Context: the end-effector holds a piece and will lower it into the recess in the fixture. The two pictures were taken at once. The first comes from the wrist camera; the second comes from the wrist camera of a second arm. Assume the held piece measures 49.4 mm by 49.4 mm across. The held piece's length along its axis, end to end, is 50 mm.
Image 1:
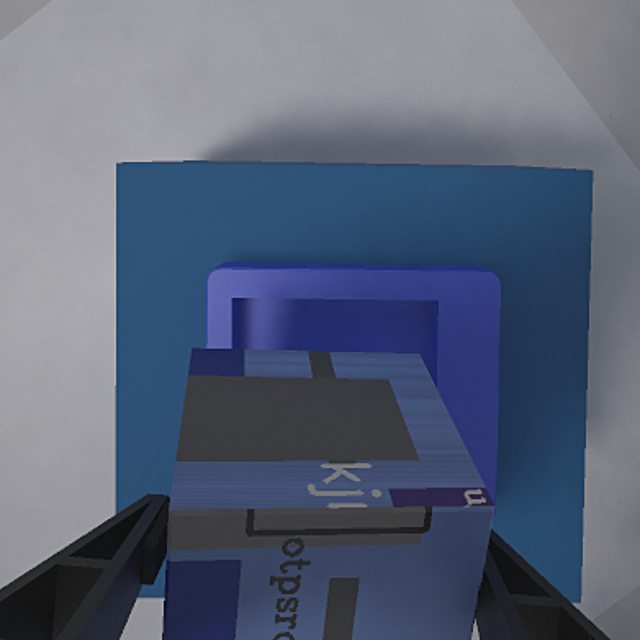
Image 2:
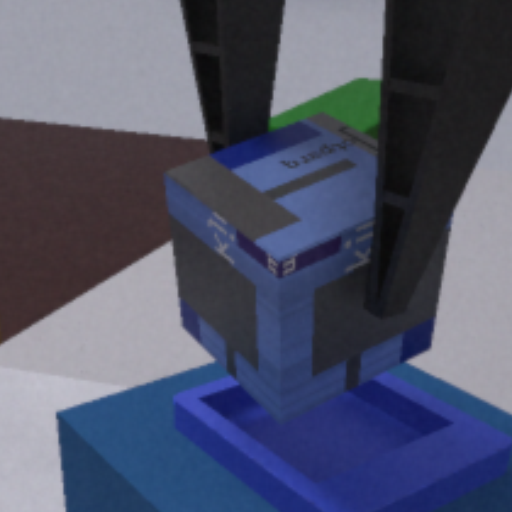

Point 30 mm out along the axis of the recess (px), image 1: (330,450)
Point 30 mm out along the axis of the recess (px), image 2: (332,315)
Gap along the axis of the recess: 21.2 mm
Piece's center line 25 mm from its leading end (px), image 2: (302,264)
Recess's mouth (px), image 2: (322,410)

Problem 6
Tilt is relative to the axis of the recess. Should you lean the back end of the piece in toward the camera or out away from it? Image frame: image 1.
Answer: toward
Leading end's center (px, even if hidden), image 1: (298,449)
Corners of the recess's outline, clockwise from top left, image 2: (197,398), (327,354), (454,423), (316,484)
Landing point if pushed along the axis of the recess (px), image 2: (295,403)
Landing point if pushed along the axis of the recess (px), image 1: (304,415)
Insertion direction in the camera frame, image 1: [-0.01, -0.04, 1.00]
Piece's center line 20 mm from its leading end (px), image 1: (306,511)

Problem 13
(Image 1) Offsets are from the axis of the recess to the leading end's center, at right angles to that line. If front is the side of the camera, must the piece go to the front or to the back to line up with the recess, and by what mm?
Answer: To the front, 4.5 mm.

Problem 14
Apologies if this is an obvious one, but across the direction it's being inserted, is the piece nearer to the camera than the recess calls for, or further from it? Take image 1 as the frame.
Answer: further
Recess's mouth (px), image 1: (333,401)
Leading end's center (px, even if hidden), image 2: (301,338)

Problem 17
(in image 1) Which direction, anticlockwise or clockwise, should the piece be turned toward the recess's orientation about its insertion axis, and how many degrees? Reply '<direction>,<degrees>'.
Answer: anticlockwise,4

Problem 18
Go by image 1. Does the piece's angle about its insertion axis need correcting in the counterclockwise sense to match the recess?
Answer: Yes.
